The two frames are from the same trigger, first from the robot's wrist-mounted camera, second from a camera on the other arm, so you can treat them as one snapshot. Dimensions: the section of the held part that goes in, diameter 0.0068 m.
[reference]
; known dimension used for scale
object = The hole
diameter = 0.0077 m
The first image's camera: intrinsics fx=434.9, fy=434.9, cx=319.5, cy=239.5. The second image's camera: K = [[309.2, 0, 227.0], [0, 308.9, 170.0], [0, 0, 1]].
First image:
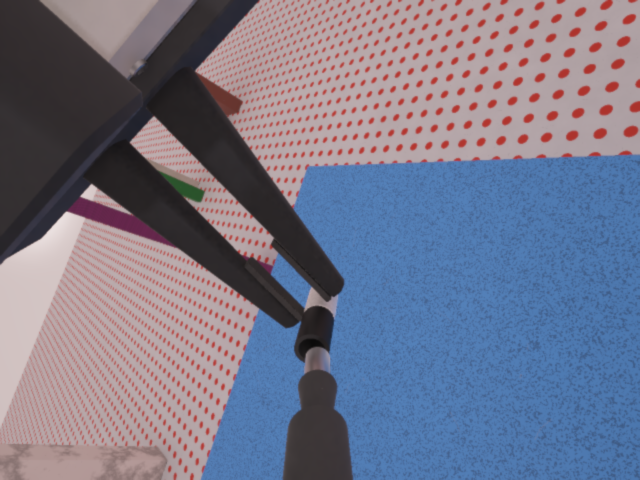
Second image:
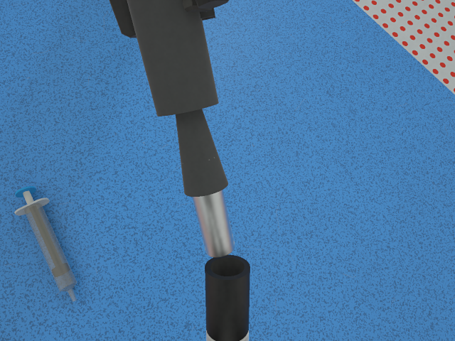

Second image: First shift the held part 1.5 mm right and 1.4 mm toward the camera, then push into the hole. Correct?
No. Tilt the held part's back end 11° right and 2° away from the camera, pivoting on its leading end. Then make that move, and push it straight in.
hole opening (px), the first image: [311, 349]
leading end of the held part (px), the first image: [317, 357]
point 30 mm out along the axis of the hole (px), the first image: [293, 430]
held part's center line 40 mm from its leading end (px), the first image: [317, 459]
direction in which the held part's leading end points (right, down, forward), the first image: [-0.01, -0.21, 0.98]
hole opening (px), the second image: [227, 266]
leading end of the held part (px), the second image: [220, 249]
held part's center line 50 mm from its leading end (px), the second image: [165, 10]
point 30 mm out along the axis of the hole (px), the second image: [227, 134]
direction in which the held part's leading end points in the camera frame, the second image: [0.19, 0.94, 0.29]
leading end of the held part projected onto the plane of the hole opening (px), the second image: [220, 263]
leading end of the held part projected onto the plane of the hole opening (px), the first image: [319, 350]
